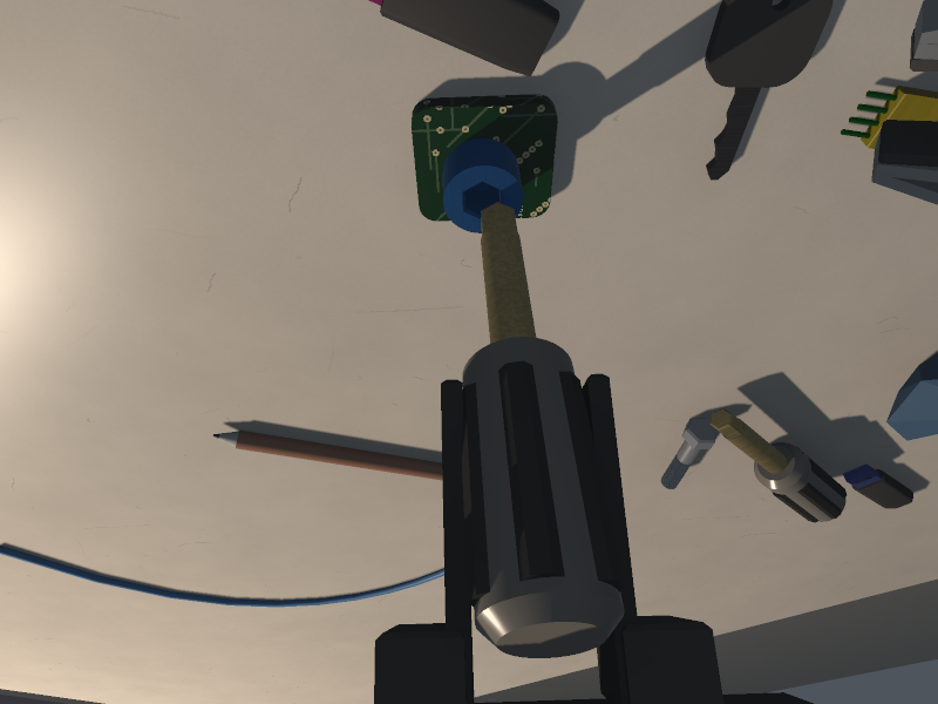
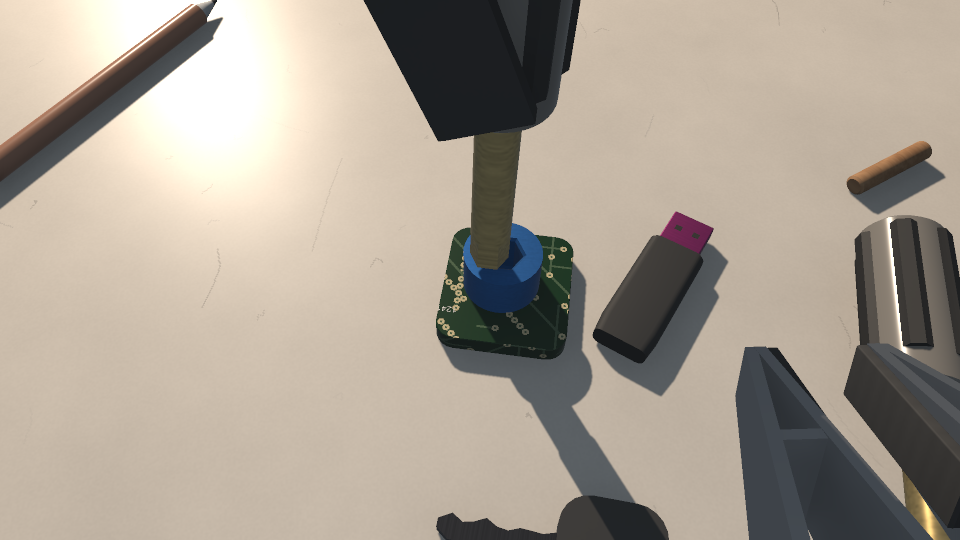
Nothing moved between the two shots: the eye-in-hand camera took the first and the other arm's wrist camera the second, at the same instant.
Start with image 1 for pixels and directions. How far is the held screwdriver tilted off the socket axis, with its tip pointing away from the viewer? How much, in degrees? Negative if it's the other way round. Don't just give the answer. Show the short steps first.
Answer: Tip at (497,216)
50 mm back along its center line: (516,362)
If it were straight, that would be at (512,365)
The difference has a component of 2.8 px toward the viewer
At about 3.15 px/mm, that's 2.8 / 3.15 = 0.9 mm
Its tail end leans asin(0.9 / 50) = 1° that way, so its tip points away from the viewer
Final answer: 1
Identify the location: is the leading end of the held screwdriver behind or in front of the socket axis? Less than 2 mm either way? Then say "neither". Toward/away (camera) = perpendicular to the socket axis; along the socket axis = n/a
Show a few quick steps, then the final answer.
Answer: Image 1: tip at (497,216), socket at (483,201)
Image 2: tip at (489,256), socket at (503,252)
Let g be the gap along the axis, d the offset away from image 1's camera, and s the offset to the right in image 1
s ≈ 3.3 mm
In image 1 it looks 4.2 mm out along the axis: 0.58 g + 0.82 d - 0.01 s = 4.2
In image 2 it looks -3.5 mm across the axis (right is positive): -1.0 d + 0.01 s = -3.5
Solving: g = 2.3 mm, d = 3.5 mm
Final answer: behind
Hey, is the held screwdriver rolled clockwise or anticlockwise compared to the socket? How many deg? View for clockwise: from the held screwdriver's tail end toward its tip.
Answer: 0°
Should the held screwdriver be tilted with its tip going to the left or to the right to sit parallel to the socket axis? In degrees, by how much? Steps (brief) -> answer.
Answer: Tip at (497,216)
50 mm back along its center line: (516,362)
If it were straight, that would be at (512,365)
The difference has a component of 3.9 px to the right
At about 4.92 px/mm, that's 3.9 / 4.92 = 0.8 mm
Its tail end leans asin(0.8 / 50) = 1° that way, so its tip points to the left
Final answer: 1° right
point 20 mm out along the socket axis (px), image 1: (487,251)
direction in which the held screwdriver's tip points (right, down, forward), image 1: [-0.04, -0.74, 0.67]
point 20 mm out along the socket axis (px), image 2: (506,200)
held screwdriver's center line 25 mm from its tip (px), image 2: (493,190)
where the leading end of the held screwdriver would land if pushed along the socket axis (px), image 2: (488,262)
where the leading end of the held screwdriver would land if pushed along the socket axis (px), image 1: (496,211)
